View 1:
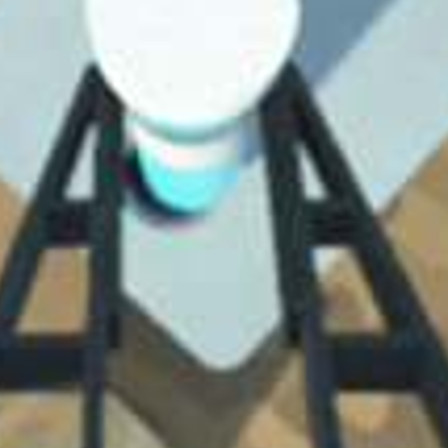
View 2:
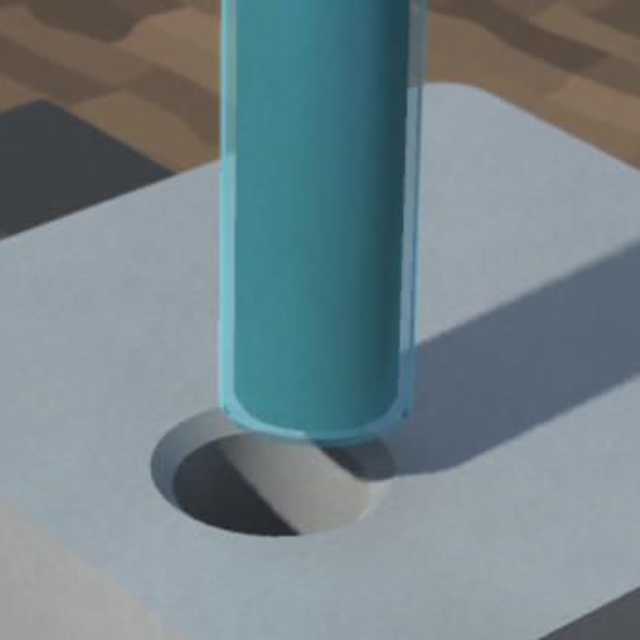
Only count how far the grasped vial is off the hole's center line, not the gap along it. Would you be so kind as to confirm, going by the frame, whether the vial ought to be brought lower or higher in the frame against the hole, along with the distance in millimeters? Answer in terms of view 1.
Lower, 1.8 mm

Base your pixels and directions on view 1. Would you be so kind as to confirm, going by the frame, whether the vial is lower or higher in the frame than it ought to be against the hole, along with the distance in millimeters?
Higher, 1.8 mm

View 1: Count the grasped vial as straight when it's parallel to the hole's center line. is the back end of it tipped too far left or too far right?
left

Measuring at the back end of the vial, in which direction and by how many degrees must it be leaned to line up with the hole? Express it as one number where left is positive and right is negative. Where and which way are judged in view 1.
-1.9°

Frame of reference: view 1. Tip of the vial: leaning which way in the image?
Right

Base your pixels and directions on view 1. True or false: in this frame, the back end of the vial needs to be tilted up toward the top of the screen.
False

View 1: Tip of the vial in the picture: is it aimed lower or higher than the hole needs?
lower

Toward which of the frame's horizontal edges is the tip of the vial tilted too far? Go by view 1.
Toward the bottom edge

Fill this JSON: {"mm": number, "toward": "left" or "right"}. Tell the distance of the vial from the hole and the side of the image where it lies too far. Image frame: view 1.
{"mm": 3.0, "toward": "right"}

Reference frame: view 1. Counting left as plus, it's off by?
-3.0 mm

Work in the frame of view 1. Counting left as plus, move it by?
3.0 mm
